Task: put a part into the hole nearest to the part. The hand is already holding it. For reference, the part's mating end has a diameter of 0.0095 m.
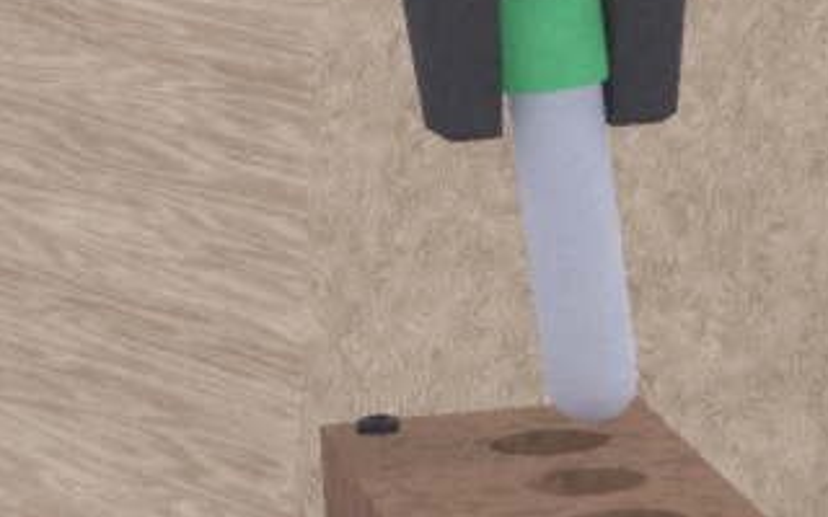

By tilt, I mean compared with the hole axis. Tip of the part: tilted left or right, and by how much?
Right by 4°

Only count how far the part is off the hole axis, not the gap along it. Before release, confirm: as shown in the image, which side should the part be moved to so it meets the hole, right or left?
Left

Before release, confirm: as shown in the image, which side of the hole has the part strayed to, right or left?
Right
